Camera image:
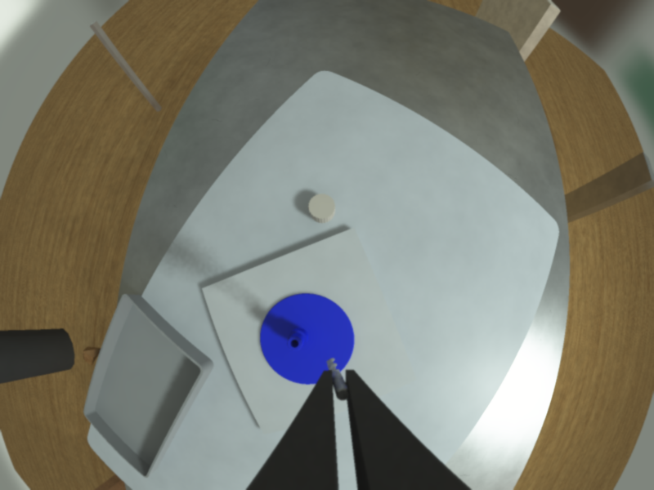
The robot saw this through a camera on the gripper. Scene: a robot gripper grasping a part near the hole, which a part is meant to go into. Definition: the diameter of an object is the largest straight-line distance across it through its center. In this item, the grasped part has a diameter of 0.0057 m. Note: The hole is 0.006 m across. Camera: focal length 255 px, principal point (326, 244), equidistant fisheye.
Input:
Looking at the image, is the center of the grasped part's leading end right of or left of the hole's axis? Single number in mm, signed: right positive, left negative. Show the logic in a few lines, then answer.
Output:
Leading end at (330, 360), hole at (294, 343)
Gap along the axis ≈ 16.9 mm
Pushed straight in, it lands at (330, 354)
Its miss has a component of 35.6 px right
Scale that way ≈ 1.42 px/mm
Offset = 35.6 / 1.42 = 25.1 mm
Final answer: 25.1

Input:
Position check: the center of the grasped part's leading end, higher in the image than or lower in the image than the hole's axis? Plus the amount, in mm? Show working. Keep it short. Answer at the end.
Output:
Leading end at (330, 360), hole at (294, 343)
Gap along the axis ≈ 16.9 mm
Pushed straight in, it lands at (330, 354)
Its miss has a component of 10.5 px down in the image
Scale that way ≈ 1.35 px/mm
Offset = 10.5 / 1.35 = 7.8 mm
Final answer: lower, 7.8 mm

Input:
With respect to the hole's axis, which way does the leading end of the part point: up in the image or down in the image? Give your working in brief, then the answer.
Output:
Leading end at (330, 360)
50 mm back along its center line: (339, 384)
If it were straight, that would be at (332, 387)
The difference has a component of 2.8 px up in the image
At about 1.97 px/mm, that's 2.8 / 1.97 = 1.4 mm
Its rear end leans asin(1.4 / 50) = 2° that way, so its leading end points down in the image
Final answer: down

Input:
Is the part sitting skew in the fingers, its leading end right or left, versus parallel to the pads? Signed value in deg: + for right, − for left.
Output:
-4

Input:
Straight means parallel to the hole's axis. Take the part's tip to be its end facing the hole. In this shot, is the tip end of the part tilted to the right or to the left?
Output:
It's tilted to the left.

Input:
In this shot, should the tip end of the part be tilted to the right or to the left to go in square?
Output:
It should be tilted to the right.
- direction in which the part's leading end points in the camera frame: [-0.07, 0.22, 0.97]
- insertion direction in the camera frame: [0.00, 0.19, 0.98]
